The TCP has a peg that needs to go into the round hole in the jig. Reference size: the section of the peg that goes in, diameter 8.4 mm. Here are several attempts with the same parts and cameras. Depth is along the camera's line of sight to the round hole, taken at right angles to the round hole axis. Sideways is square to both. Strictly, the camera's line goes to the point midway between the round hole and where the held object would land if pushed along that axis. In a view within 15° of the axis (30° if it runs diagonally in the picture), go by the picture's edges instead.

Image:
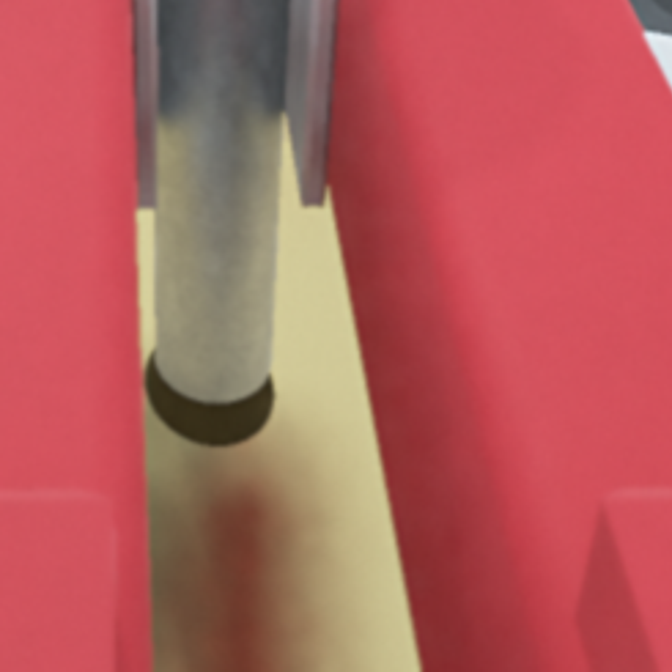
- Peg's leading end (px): (213, 354)
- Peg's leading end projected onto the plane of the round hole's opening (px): (210, 364)

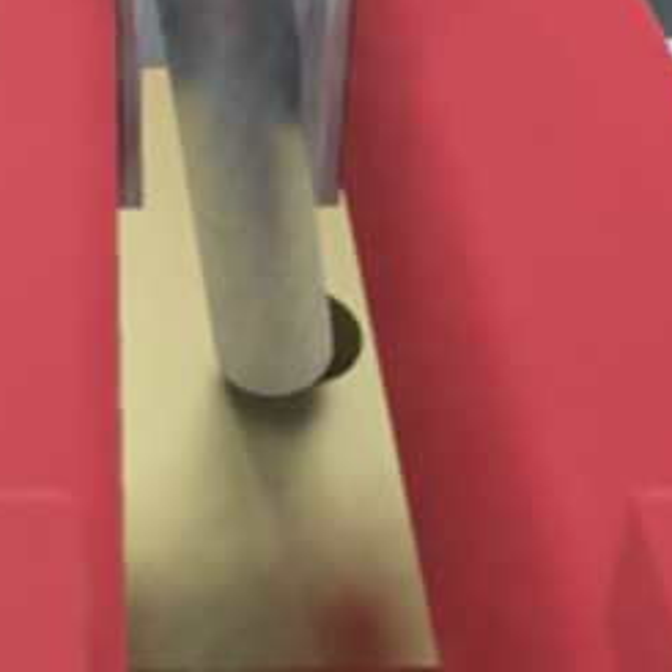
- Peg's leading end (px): (272, 346)
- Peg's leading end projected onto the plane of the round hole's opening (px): (272, 365)

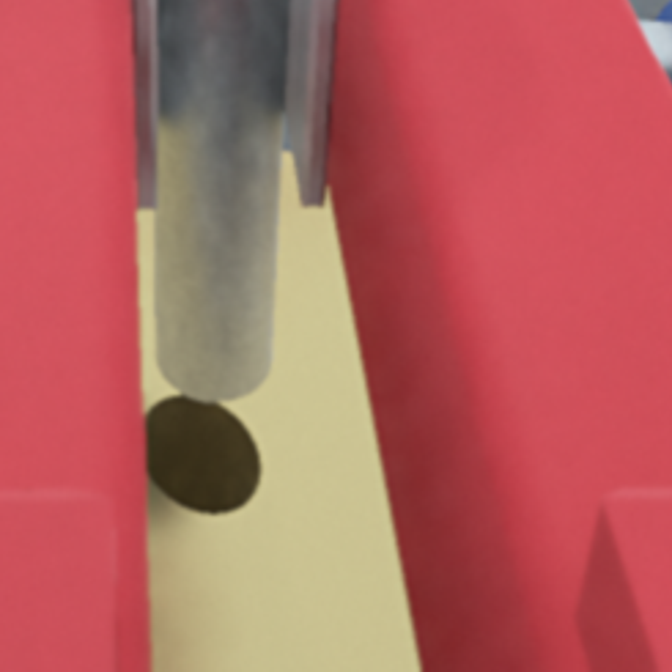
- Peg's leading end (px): (213, 354)
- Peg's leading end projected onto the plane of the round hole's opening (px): (182, 410)

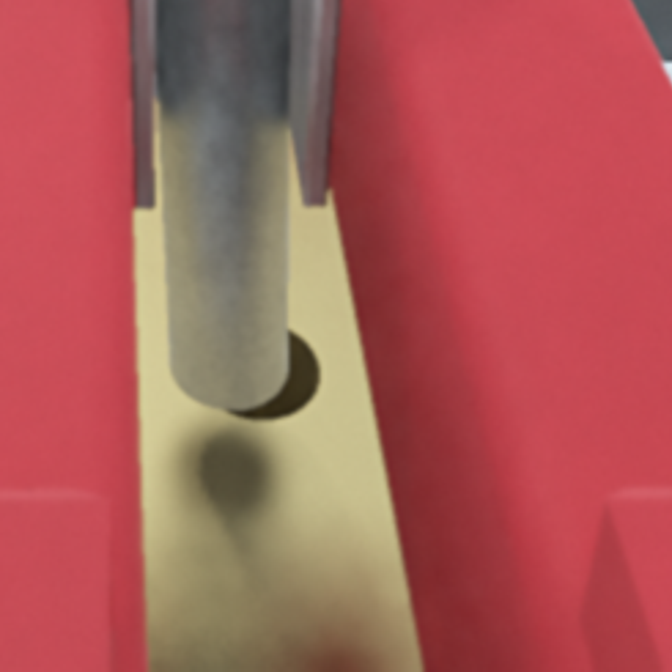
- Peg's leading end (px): (228, 362)
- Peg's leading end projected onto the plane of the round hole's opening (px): (226, 416)

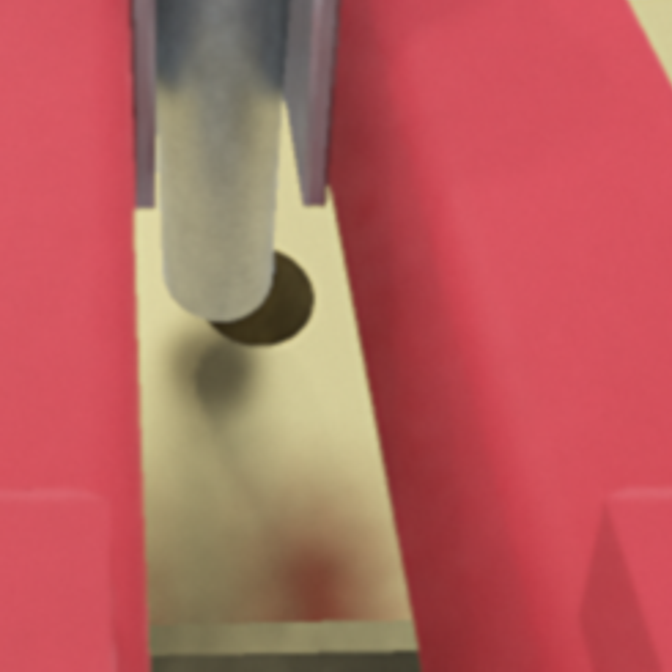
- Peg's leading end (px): (216, 270)
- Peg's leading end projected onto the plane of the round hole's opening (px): (214, 318)

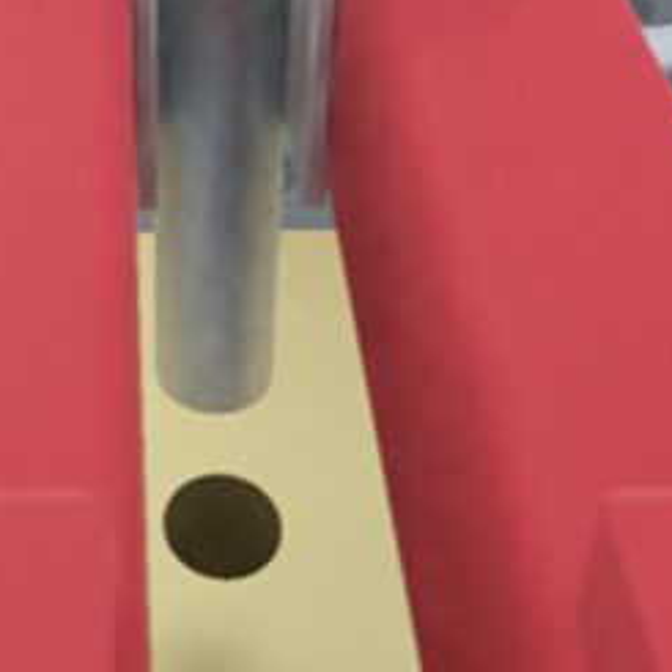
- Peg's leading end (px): (213, 367)
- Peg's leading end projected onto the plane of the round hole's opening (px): (210, 546)
